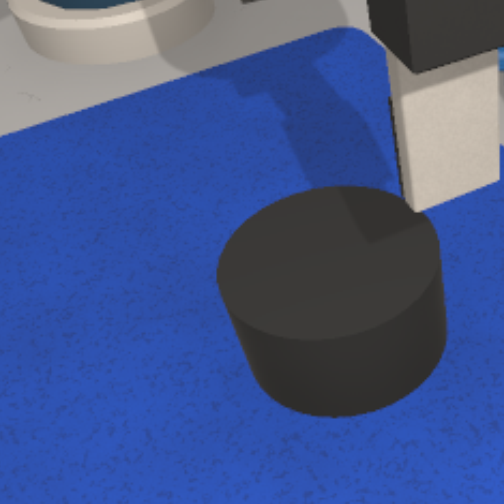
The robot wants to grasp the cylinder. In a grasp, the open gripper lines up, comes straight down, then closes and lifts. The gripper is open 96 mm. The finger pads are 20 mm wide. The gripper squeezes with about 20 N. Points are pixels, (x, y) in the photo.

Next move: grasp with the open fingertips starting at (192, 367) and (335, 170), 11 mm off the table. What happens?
A finger catches its edge, and pushes it aside.
